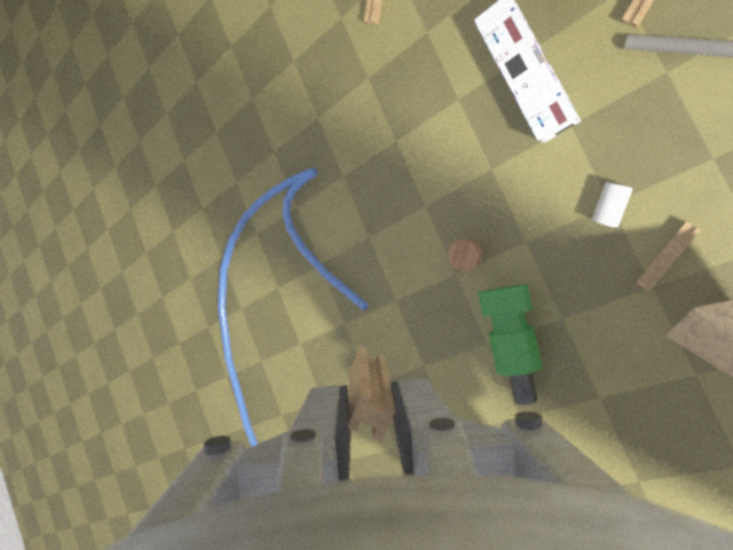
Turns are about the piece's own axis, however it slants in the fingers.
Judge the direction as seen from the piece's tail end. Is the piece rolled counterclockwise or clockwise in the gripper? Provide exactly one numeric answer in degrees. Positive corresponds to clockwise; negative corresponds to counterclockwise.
27
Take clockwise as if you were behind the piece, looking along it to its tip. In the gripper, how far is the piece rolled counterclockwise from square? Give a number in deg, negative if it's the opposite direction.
-27
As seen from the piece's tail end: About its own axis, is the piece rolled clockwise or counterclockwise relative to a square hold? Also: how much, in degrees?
27 degrees clockwise
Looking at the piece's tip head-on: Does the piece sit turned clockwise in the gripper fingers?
no
